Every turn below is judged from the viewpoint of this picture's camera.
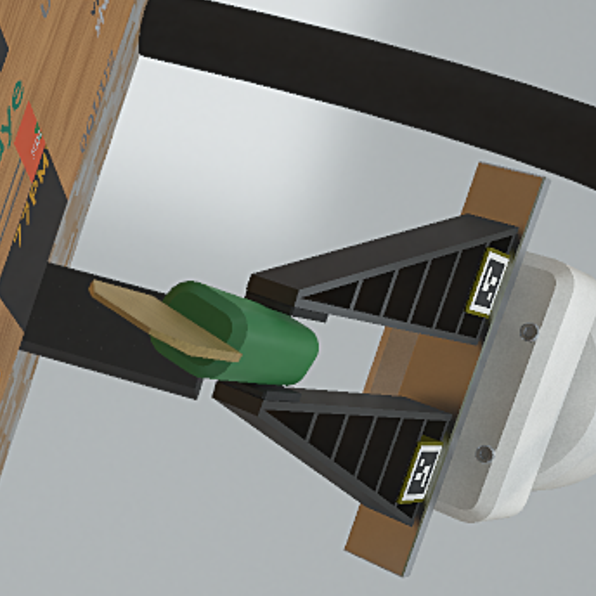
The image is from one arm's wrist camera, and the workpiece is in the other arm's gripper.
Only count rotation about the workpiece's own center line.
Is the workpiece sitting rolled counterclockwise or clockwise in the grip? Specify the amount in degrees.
clockwise, 13.2°
